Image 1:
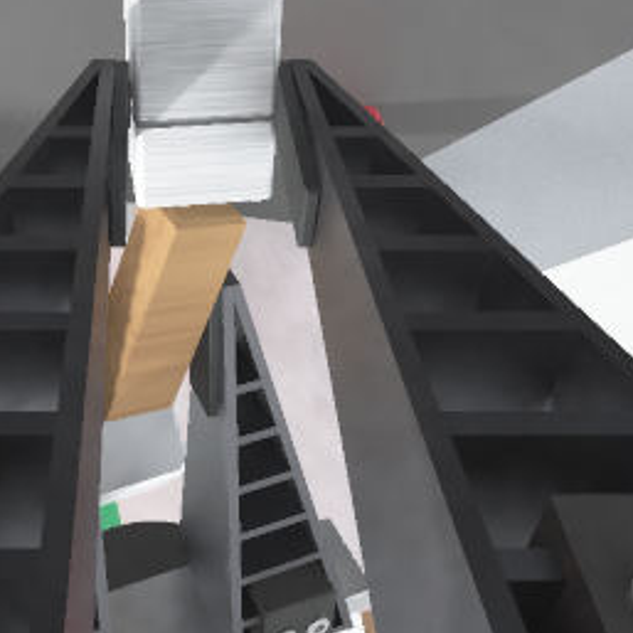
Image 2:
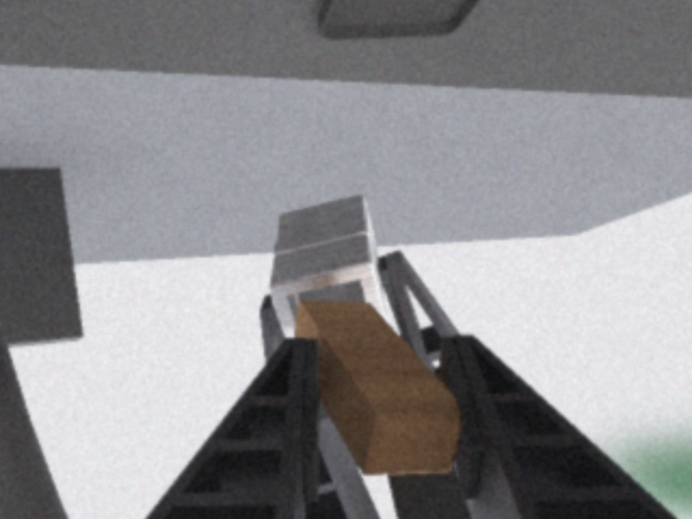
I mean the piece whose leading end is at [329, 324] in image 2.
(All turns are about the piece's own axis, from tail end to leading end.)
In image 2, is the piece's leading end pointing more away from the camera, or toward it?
away
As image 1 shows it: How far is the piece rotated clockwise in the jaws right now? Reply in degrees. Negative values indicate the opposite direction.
-10
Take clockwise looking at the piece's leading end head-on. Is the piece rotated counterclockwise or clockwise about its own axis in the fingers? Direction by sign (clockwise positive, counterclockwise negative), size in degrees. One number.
-10
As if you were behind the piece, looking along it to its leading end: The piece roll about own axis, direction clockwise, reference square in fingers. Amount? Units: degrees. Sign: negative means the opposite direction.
10
